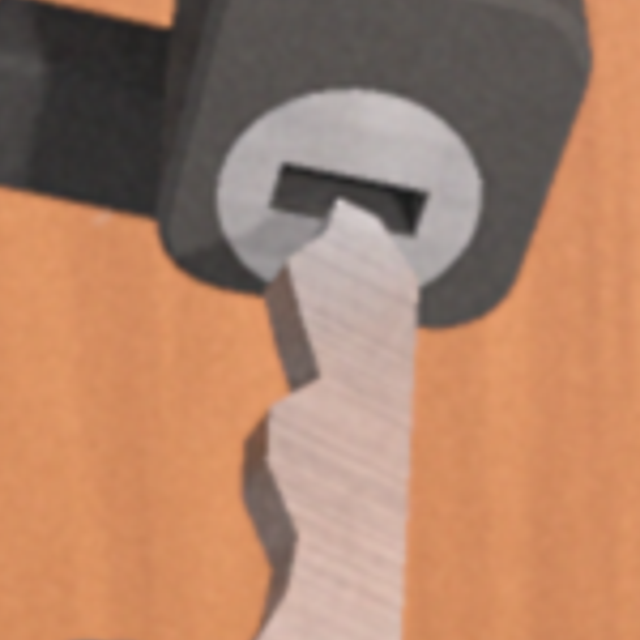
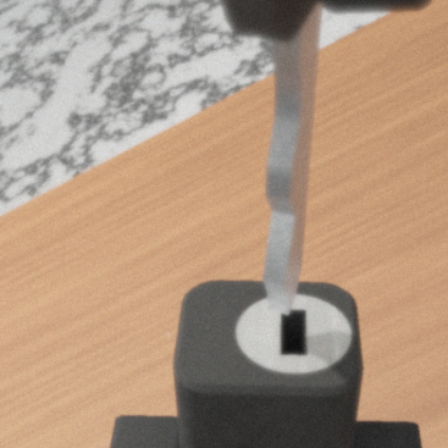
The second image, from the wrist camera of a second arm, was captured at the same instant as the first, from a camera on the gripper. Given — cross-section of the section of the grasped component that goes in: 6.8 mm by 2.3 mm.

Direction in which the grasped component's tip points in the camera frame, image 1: [0.07, -0.61, 0.79]
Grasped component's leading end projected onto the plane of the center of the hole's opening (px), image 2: (279, 335)
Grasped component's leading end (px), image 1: (345, 225)
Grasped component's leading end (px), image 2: (281, 305)
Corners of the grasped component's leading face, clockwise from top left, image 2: (273, 297), (293, 302), (288, 314), (267, 309)
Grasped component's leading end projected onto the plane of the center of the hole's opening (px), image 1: (345, 172)
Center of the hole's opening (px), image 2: (293, 332)
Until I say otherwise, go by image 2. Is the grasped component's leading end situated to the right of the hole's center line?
No
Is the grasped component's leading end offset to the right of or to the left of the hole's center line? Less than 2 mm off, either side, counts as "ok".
ok
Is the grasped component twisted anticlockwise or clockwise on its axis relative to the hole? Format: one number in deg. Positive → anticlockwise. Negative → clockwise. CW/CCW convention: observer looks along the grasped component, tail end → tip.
-16.8
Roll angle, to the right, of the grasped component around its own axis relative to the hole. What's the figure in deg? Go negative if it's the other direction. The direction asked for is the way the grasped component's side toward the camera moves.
-16.8
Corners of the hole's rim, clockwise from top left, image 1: (281, 160), (431, 190), (415, 237), (267, 208)
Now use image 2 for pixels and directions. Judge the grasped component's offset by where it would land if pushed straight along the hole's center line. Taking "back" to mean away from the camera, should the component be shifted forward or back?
back
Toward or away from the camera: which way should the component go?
Away from the camera
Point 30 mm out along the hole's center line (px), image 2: (306, 78)
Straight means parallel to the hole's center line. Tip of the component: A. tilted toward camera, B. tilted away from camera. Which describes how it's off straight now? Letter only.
B
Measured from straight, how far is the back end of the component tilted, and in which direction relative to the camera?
3.2°, toward the camera
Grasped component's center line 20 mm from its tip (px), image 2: (290, 146)
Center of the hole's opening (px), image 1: (348, 199)
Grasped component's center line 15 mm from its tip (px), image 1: (328, 430)
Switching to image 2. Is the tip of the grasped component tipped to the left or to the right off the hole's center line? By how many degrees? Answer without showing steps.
0.9° left
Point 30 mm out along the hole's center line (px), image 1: (355, 632)
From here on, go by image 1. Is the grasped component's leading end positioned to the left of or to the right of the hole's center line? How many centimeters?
0.0 cm
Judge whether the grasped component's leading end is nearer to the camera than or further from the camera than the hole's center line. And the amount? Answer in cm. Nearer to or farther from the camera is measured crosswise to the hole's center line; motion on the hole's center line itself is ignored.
0.2 cm nearer
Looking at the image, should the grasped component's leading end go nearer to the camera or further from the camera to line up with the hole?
Further
